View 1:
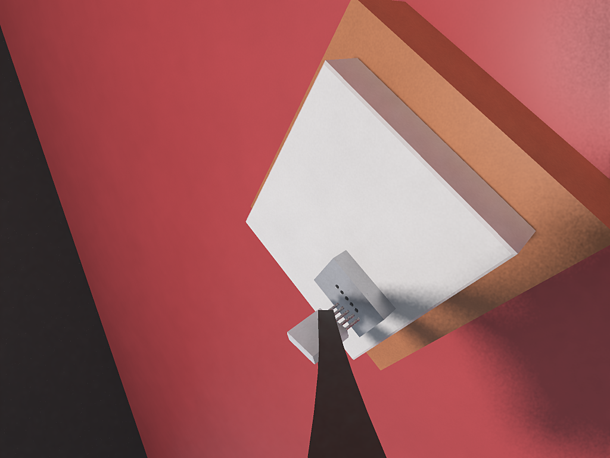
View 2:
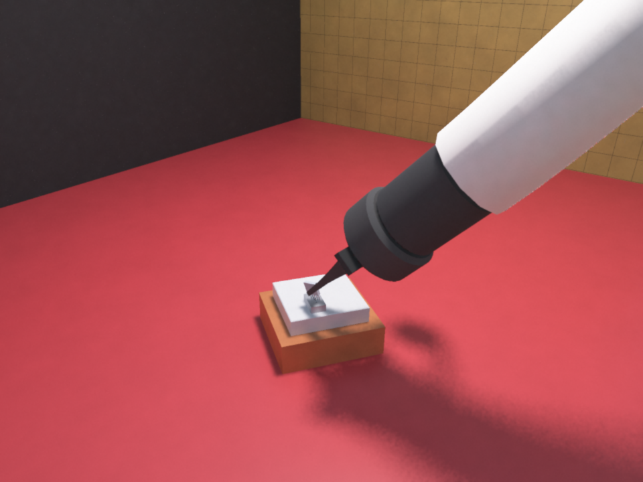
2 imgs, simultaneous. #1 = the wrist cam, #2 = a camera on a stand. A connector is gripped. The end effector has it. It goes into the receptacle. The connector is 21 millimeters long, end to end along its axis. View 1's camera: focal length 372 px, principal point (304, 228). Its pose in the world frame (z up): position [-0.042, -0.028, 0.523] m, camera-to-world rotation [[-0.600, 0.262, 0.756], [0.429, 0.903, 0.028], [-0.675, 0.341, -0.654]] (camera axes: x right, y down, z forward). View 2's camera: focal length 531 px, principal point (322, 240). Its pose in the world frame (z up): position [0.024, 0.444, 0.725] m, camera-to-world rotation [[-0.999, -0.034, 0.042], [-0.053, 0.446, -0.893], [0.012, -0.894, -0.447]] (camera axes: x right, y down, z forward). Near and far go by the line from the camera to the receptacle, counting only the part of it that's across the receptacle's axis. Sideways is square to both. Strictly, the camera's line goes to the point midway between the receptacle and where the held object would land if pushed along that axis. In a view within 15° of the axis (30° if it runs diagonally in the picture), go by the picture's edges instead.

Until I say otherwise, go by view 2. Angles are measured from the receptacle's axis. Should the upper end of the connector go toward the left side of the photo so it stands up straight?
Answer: No
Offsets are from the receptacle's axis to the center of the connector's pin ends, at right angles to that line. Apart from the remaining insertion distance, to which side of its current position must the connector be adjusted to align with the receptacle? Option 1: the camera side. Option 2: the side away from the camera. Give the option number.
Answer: 2
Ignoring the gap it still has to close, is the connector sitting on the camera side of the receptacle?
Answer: Yes
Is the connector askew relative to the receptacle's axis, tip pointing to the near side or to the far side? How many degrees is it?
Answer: 3 deg to the far side
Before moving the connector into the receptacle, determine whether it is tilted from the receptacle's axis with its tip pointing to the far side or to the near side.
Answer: Far side
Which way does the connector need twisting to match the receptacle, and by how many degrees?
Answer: Clockwise, 37°
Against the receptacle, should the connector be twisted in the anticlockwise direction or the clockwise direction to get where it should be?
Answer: clockwise
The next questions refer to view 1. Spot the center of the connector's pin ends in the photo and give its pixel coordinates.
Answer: (348, 311)
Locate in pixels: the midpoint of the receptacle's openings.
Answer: (346, 298)
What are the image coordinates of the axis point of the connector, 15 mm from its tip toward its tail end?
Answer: (313, 337)
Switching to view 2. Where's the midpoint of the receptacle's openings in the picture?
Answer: (314, 299)
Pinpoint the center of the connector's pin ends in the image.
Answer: (315, 298)
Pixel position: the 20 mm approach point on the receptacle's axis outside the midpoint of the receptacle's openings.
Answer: (314, 281)
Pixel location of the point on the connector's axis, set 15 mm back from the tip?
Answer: (311, 286)
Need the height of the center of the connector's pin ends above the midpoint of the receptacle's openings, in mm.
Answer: 3
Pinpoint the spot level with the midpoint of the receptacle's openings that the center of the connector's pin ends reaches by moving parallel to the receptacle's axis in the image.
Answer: (315, 301)
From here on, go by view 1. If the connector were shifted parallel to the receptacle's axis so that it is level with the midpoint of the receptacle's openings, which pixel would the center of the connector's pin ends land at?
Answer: (353, 307)
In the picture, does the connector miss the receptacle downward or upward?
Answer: It misses downward in the picture.
